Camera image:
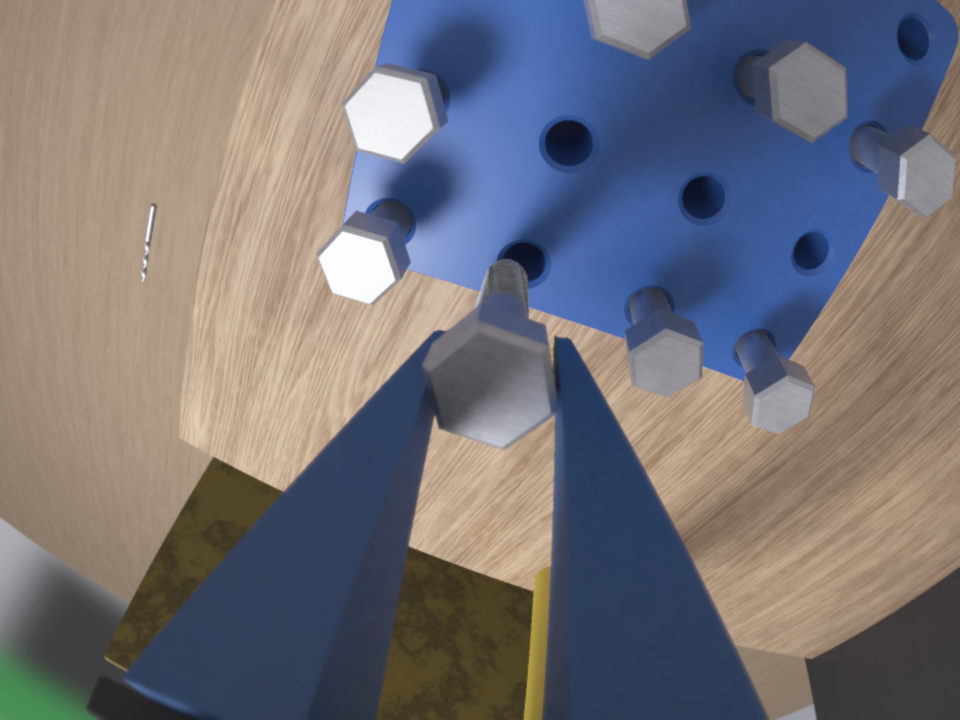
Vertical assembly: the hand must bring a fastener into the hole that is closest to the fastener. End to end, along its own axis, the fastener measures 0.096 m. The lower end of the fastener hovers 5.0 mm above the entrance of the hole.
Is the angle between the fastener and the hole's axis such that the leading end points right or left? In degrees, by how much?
Left, 1 deg
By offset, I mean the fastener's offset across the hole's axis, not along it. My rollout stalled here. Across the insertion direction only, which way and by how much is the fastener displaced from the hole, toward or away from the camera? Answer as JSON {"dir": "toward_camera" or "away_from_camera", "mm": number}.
{"dir": "away_from_camera", "mm": 5}
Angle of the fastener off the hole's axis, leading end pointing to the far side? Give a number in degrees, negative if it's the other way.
+14
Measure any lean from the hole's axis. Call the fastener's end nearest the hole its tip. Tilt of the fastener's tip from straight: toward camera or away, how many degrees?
Away, 14°
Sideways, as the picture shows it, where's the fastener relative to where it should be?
Too far left
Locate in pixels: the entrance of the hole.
(523, 264)
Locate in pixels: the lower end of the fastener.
(506, 279)
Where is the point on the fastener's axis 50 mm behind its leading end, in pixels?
(500, 320)
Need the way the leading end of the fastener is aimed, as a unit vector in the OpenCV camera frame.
[0.08, -0.38, 0.92]
